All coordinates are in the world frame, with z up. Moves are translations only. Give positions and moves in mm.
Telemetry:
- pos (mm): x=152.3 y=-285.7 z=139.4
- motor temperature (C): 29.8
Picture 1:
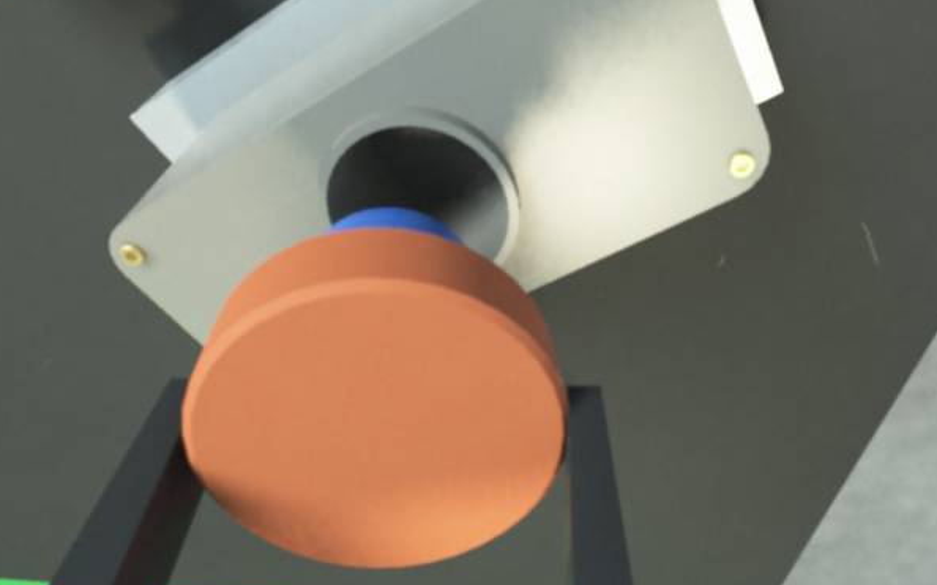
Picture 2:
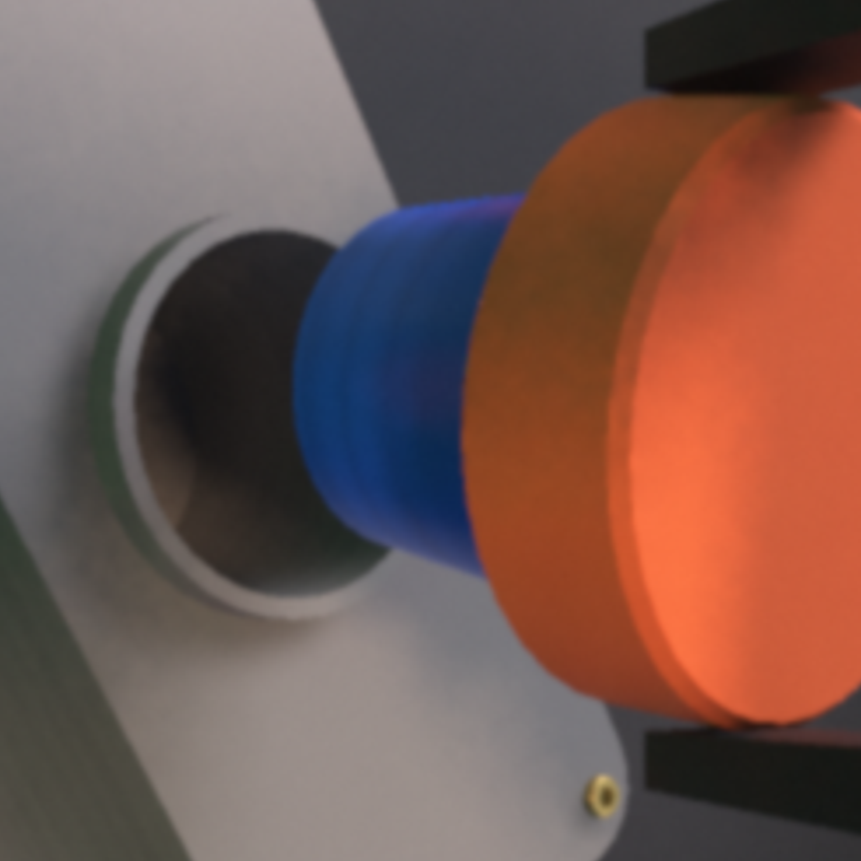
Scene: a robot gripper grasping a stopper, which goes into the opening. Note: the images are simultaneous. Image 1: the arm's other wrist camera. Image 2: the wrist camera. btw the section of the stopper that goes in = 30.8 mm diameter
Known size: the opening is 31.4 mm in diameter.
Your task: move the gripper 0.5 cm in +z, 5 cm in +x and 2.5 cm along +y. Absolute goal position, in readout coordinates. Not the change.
x=202.3 y=-260.7 z=144.4
